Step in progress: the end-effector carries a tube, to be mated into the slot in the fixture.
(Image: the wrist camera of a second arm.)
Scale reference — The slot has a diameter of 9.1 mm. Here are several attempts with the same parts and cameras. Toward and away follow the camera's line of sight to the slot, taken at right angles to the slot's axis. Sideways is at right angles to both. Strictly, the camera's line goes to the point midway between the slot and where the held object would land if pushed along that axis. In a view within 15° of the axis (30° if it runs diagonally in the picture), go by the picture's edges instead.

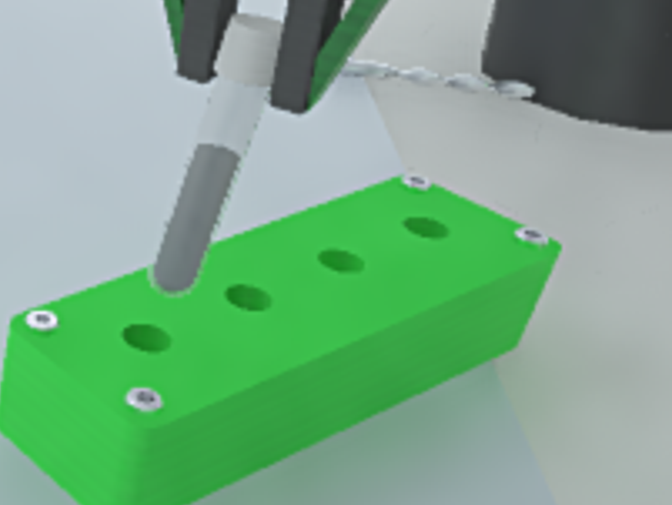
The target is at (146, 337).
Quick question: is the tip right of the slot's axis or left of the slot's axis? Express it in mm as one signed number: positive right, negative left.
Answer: +2
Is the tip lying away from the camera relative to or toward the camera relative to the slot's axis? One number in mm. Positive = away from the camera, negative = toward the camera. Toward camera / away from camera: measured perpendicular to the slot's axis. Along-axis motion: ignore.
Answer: -3
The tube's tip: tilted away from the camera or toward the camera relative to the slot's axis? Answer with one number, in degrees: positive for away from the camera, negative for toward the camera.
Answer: -6
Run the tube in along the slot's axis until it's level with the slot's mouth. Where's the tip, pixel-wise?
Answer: (153, 349)
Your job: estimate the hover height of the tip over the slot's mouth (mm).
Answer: 13

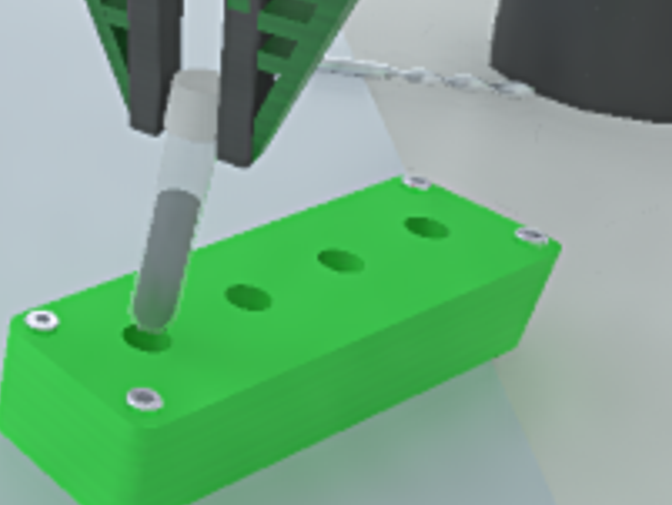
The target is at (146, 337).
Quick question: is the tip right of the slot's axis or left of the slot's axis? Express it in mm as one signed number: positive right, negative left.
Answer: 0
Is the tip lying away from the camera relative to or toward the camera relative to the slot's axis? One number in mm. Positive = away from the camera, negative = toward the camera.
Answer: 0
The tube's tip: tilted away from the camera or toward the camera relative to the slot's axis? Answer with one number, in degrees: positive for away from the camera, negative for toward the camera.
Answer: 0
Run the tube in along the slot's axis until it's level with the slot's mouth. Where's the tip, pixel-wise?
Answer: (146, 337)
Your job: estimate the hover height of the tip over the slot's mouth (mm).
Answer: 2

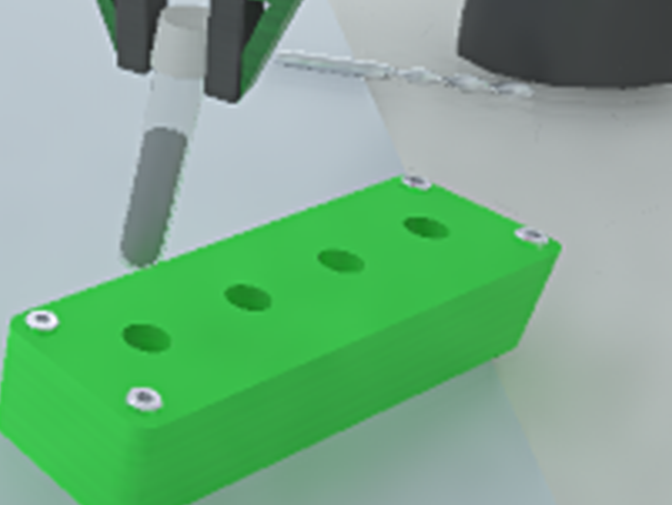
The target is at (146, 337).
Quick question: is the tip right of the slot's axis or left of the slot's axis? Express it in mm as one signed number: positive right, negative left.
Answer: -5
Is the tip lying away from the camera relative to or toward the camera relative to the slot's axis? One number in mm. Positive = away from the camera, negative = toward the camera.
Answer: +6
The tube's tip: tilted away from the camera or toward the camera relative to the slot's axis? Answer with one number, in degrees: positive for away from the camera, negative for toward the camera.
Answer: +3
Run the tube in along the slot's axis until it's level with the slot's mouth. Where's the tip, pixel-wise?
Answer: (125, 316)
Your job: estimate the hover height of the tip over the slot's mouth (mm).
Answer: 12

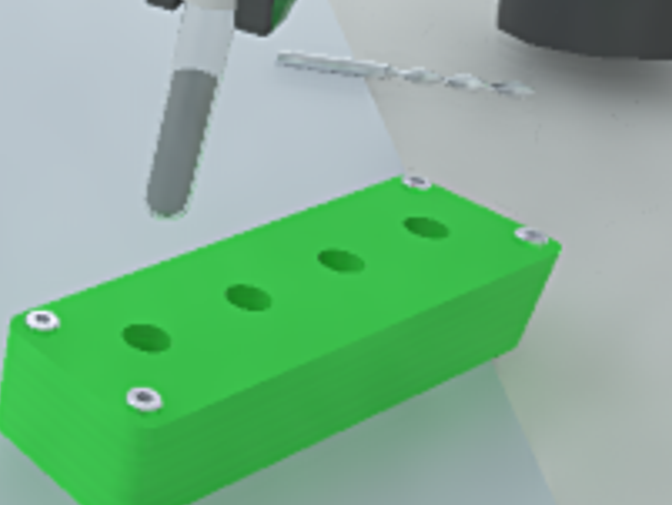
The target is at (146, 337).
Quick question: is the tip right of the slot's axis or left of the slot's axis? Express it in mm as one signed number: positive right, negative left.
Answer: -2
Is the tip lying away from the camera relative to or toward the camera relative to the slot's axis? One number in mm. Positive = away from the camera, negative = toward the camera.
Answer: +7
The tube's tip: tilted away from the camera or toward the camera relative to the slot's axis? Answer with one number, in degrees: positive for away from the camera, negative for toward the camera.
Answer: -1
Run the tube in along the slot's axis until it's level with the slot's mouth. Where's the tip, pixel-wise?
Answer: (140, 314)
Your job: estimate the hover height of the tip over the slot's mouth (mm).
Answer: 22

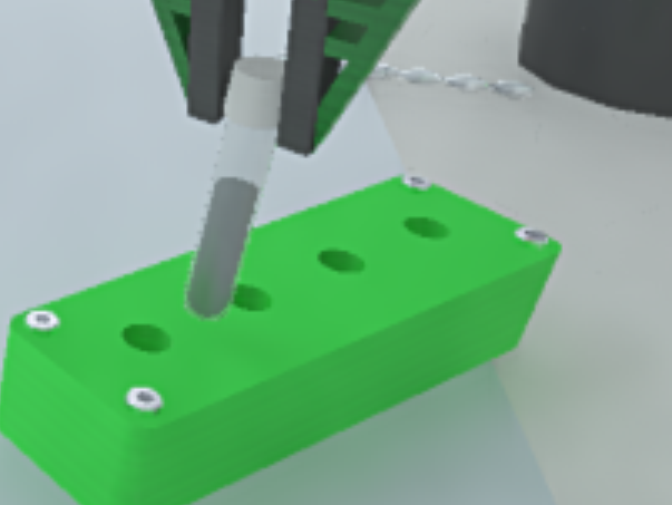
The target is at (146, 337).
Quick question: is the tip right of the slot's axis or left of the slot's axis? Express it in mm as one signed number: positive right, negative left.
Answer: +9
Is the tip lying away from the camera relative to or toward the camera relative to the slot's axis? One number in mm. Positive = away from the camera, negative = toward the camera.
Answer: +5
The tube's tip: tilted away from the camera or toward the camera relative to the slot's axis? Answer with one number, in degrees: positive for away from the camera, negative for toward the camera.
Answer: 0
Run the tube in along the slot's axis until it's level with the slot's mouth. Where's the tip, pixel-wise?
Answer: (198, 333)
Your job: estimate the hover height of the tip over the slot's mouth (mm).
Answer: 4

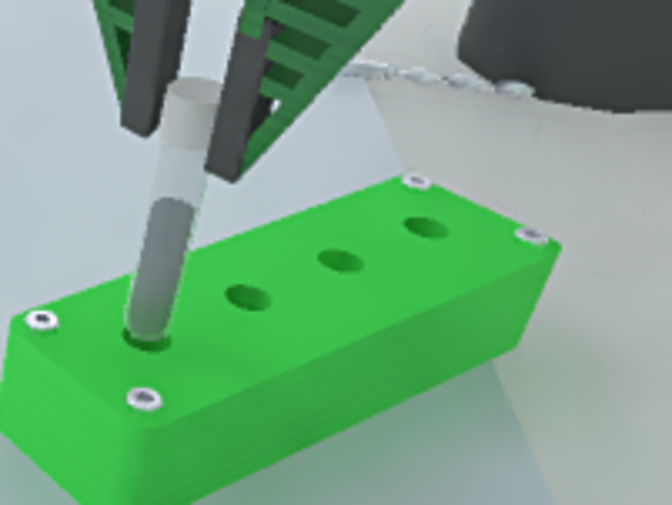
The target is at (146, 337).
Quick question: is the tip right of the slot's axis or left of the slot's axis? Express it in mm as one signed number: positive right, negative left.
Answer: -1
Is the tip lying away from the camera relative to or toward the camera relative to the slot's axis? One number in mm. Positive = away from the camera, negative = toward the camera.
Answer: -1
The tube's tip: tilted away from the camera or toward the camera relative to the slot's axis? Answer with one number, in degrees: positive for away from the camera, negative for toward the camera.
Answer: 0
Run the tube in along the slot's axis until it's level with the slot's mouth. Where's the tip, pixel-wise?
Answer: (142, 341)
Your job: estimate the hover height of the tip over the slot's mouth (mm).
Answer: 1

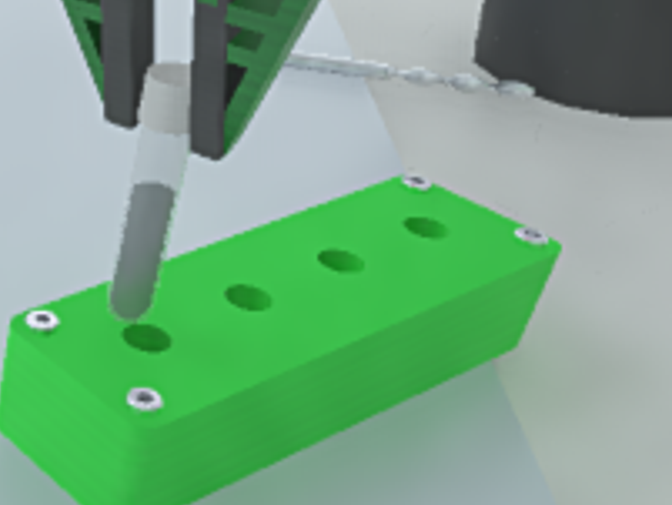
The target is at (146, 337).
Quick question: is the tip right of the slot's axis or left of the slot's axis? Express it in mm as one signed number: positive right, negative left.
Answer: -4
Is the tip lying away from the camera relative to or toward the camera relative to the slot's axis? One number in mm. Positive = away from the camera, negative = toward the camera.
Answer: +1
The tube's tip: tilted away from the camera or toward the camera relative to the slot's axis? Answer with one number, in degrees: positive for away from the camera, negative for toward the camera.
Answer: 0
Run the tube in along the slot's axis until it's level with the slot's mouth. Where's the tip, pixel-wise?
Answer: (124, 328)
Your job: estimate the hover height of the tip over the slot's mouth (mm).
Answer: 2

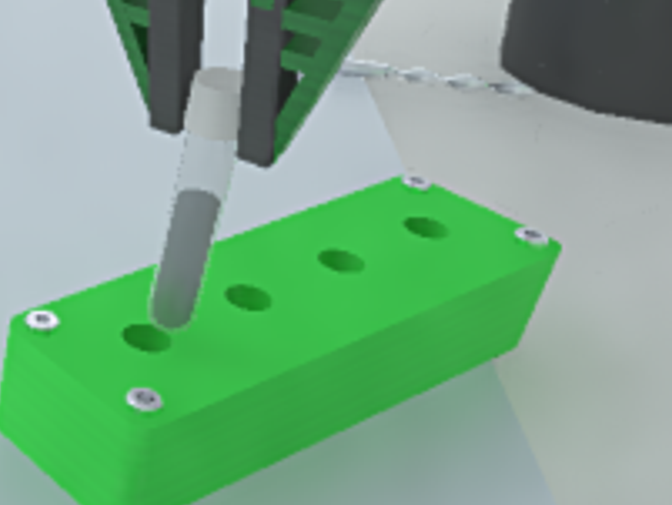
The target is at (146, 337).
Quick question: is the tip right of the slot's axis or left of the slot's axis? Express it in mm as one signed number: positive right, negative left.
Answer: +3
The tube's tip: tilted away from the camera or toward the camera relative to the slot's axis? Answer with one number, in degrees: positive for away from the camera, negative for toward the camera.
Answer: 0
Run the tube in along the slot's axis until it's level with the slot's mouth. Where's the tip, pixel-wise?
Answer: (164, 341)
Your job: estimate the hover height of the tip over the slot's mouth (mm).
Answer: 3
